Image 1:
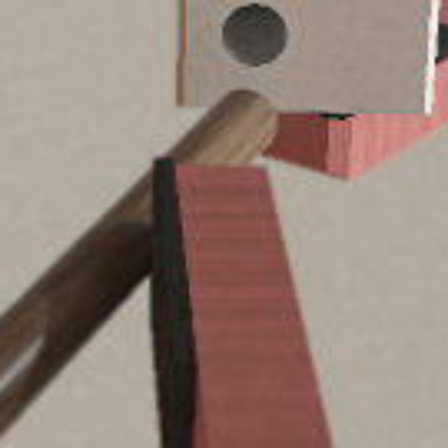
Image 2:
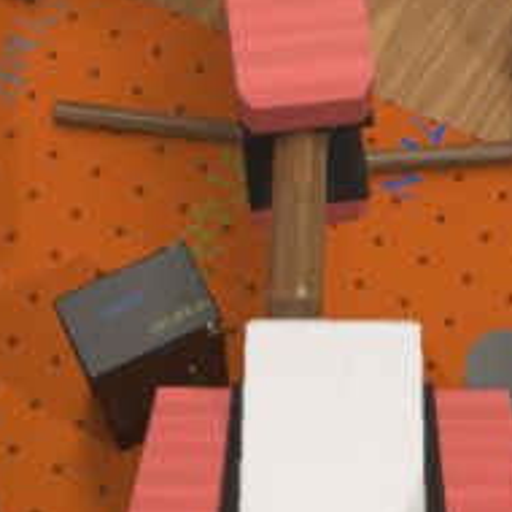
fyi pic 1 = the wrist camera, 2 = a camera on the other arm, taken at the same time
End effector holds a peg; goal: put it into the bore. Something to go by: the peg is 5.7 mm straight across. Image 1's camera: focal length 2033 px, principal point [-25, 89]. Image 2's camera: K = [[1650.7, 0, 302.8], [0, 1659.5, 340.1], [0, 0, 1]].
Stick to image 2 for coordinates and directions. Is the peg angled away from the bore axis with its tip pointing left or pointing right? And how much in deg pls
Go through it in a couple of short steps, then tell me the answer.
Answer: Tip at [293, 313]
20 mm back along its center line: [299, 187]
If it were straight, that would be at [296, 142]
The difference has a component of 2.5 px right
At about 9.5 px/mm, that's 2.5 / 9.5 = 0.3 mm
Its tail end leans asin(0.3 / 20) = 1° that way, so its tip points left
Final answer: 1° left

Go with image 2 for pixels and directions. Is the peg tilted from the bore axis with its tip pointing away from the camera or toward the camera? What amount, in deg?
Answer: 20° toward

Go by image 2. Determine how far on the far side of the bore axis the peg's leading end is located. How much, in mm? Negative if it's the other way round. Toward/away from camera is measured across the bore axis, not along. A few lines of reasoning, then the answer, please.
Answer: Image 2: tip at [293, 313], bore at [333, 396]
Image 1: tip at [248, 117], bore at [254, 35]
Let g be the gap along the axis, d the offset away from image 2's camera, and s the offset to the right in image 2
s ≈ -4.0 mm
In image 2 it looks 8.1 mm out along the axis: 0.9 g - 0.43 d - 0.01 s = 8.1
In image 1 it looks -0.6 mm across the axis (right is positive): -1.0 d + 0.03 s = -0.6
Solving: g = 9.2 mm, d = 0.5 mm
Final answer: 0.5
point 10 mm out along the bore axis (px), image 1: [255, 77]
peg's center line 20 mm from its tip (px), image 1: [162, 207]
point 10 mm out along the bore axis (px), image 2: [334, 303]
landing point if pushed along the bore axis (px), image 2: [291, 398]
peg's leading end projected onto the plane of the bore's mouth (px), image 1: [248, 77]
